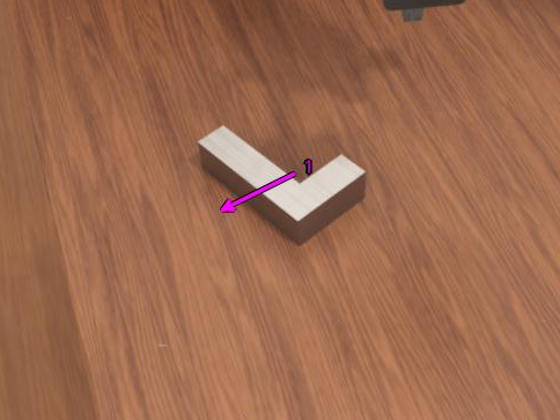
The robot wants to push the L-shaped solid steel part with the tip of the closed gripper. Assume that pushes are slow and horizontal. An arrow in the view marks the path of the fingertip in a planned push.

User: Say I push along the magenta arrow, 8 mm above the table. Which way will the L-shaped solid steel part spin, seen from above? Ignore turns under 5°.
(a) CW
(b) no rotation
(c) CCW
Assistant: c
